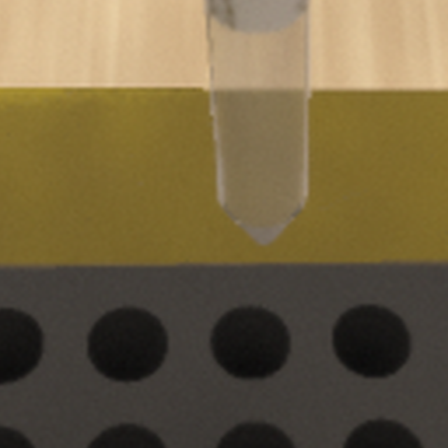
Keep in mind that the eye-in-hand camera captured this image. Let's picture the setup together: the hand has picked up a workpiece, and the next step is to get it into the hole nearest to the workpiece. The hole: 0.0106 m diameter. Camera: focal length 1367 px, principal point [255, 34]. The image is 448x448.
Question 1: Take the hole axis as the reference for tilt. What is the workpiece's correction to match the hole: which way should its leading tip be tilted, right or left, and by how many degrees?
Left, 5.6 degrees
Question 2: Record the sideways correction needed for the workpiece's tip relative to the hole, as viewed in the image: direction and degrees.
Left, 5.6°
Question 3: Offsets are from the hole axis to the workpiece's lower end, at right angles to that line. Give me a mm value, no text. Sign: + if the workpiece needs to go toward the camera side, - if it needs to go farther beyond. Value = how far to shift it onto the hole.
1.7
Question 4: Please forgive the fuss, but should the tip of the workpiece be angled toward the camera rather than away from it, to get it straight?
No
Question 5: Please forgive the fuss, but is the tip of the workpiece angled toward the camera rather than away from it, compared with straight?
Yes
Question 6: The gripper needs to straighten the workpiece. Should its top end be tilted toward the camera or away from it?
toward
